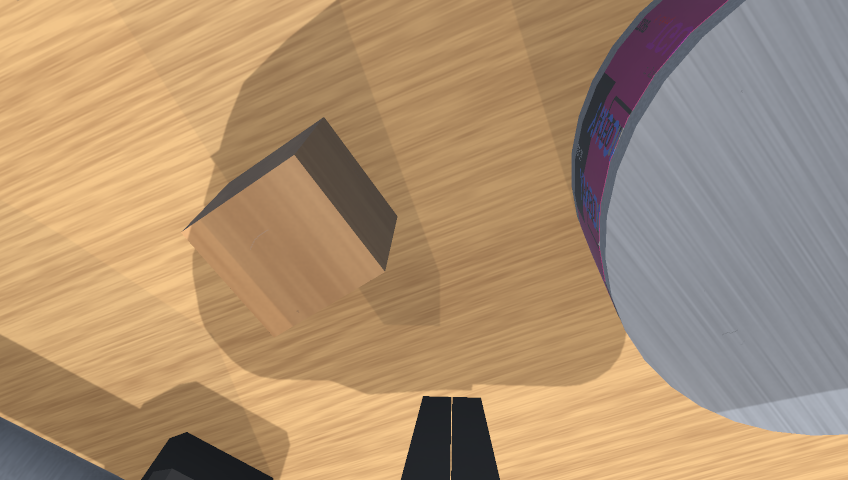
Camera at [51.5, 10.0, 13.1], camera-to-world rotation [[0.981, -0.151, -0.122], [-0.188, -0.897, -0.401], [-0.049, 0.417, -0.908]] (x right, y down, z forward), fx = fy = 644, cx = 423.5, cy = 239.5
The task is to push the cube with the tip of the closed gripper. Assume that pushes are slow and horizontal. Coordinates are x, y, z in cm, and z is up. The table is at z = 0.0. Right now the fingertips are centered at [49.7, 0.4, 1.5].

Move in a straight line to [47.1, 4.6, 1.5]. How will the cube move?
It slides, and turns clockwise by about 35° (seen from above).

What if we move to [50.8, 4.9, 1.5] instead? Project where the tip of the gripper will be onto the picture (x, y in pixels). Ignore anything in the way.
[466, 231]

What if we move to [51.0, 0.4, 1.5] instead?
[507, 411]

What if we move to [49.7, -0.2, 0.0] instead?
[456, 399]

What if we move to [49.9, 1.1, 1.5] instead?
[457, 393]

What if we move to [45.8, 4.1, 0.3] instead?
[256, 277]
